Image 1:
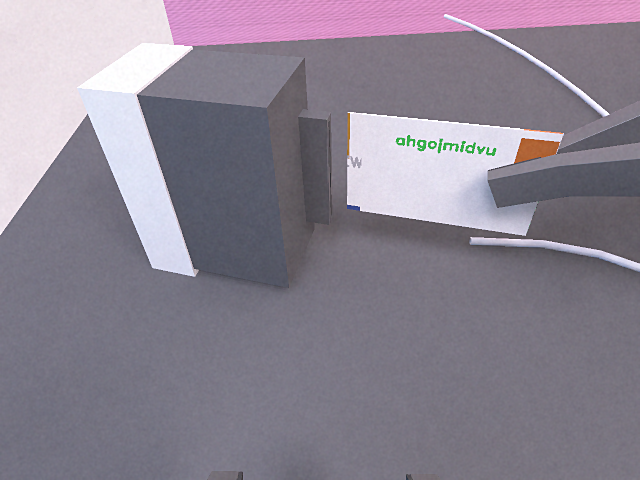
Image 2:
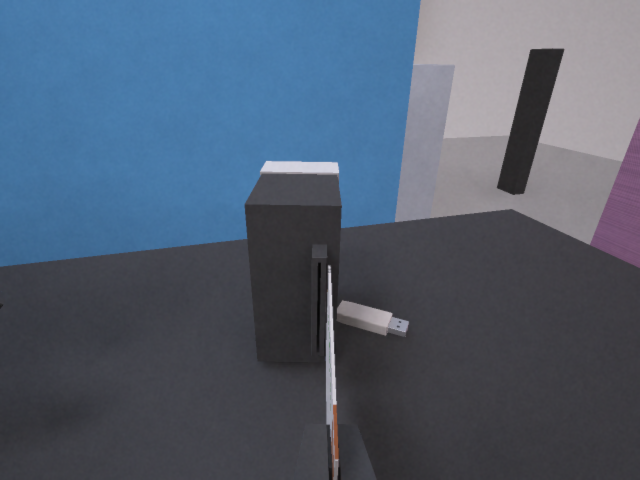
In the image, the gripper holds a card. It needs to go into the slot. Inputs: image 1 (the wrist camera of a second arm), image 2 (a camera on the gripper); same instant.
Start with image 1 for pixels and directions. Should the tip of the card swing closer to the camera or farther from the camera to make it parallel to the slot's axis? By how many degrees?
0 deg

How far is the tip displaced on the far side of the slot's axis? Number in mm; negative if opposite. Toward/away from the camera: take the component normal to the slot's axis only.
+1.8

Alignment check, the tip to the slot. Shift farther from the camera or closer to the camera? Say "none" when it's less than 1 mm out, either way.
Closer
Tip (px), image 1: (347, 164)
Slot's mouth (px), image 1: (330, 173)
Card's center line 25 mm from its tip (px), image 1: (400, 171)
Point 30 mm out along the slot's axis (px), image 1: (393, 181)
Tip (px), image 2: (327, 314)
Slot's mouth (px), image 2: (318, 310)
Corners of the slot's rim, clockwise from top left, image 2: (317, 264), (321, 264), (319, 351), (316, 351)
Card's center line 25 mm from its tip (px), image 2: (328, 353)
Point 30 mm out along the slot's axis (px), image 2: (317, 354)
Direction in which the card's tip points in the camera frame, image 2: [0.01, -0.44, 0.90]
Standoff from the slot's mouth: 7.2 mm
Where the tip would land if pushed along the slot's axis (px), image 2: (327, 305)
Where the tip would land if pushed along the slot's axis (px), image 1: (332, 162)
